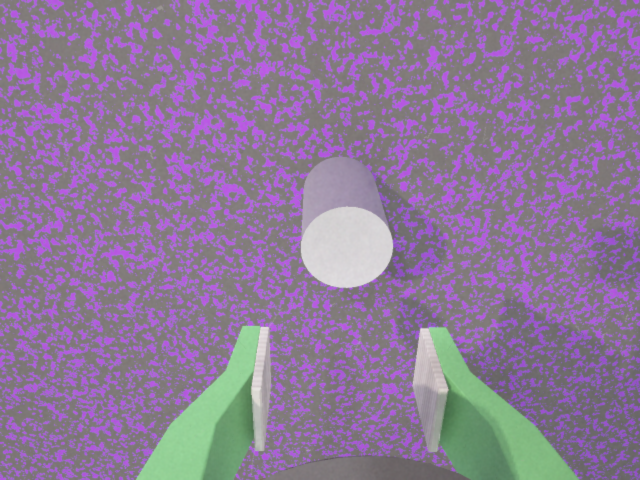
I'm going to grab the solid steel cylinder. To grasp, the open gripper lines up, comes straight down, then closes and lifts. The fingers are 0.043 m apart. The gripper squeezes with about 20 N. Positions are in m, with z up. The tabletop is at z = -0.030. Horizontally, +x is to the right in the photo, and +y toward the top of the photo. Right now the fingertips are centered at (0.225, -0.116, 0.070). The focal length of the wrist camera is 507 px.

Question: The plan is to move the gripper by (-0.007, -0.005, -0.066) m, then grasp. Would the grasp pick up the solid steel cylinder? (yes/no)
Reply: no

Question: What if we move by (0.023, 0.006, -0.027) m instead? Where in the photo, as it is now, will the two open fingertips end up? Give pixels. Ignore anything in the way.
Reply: (342, 288) and (469, 289)

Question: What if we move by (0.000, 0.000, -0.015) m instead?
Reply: (273, 324) and (407, 325)

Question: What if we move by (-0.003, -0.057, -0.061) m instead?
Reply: (280, 365) and (375, 365)

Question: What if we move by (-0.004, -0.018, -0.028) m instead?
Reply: (266, 344) and (386, 345)

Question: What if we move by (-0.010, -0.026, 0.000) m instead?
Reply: (243, 419) and (378, 420)

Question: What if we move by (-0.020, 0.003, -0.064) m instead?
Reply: (233, 246) and (339, 247)
